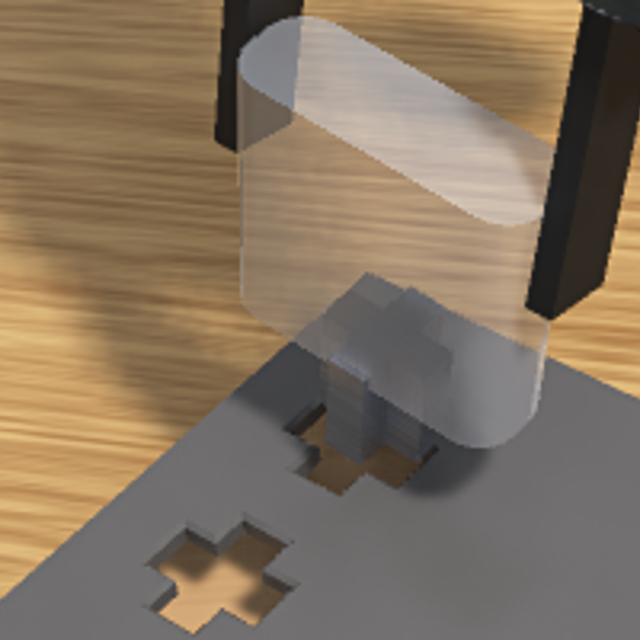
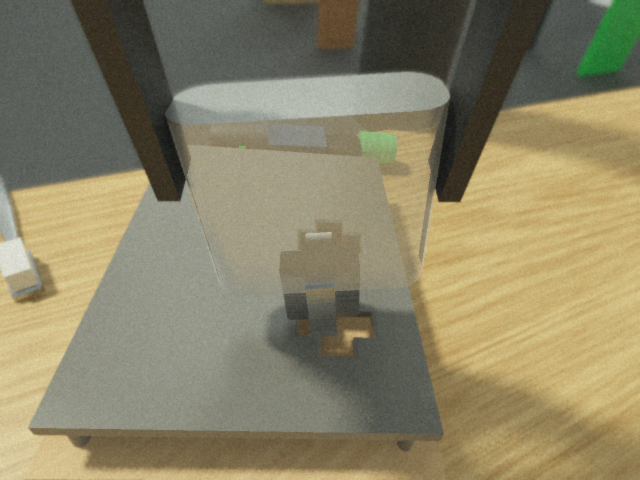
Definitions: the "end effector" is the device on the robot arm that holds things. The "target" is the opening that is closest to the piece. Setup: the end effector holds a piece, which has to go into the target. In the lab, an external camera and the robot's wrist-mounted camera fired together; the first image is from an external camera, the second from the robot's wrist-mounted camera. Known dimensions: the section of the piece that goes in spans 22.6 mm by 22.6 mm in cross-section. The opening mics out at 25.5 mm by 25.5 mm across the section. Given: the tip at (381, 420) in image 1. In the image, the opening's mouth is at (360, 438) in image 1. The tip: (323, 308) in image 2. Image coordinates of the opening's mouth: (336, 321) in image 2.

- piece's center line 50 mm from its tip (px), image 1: (395, 215)
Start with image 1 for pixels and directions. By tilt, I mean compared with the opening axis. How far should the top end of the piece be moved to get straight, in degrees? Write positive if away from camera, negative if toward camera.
+6°
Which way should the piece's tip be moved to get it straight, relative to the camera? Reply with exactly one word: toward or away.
toward
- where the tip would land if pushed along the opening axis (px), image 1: (383, 448)
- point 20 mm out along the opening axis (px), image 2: (344, 280)
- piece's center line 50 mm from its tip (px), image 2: (313, 178)
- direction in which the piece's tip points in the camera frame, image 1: [-0.02, 0.53, 0.85]
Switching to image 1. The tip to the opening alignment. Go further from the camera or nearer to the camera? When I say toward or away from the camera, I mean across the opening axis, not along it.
further
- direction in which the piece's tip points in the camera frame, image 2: [0.05, 0.74, 0.67]
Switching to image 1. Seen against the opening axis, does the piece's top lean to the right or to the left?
right
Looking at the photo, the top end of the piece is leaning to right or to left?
right
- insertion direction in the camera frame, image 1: [0.10, 0.60, 0.79]
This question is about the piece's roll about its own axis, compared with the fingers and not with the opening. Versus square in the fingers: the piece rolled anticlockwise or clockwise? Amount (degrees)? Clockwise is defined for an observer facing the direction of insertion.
0°
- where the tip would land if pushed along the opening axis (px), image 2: (321, 321)
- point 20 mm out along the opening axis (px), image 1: (351, 357)
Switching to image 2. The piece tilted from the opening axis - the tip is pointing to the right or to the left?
right
